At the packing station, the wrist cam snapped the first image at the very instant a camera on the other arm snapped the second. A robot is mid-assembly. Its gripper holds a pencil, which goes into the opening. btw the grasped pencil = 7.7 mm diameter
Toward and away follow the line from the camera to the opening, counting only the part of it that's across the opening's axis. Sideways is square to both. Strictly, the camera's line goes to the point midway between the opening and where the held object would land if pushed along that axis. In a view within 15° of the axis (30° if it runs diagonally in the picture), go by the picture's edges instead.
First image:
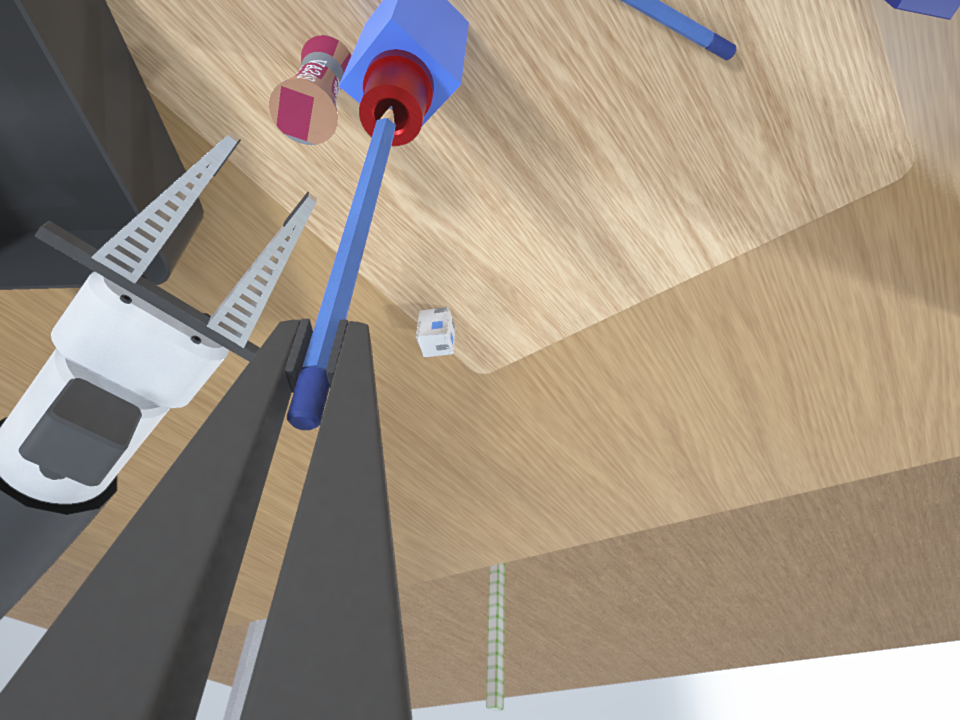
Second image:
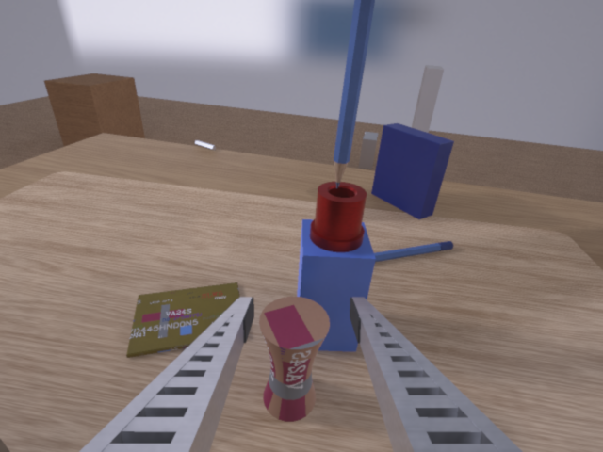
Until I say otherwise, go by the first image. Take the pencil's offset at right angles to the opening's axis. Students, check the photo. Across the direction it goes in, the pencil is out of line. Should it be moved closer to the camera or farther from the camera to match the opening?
Farther
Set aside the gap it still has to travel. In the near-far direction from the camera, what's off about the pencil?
It's too near the camera.
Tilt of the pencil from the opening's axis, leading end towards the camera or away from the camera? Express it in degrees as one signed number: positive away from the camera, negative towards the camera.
-2
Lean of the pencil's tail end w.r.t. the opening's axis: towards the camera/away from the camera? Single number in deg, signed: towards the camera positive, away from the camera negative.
-2
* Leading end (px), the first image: (391, 107)
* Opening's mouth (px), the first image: (390, 116)
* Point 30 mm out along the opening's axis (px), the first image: (379, 157)
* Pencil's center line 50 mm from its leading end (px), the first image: (369, 184)
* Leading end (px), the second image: (337, 188)
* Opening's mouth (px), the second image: (342, 191)
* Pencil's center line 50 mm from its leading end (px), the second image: (352, 81)
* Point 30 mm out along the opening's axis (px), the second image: (350, 130)
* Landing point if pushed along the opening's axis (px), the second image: (337, 188)
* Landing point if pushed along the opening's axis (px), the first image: (391, 107)
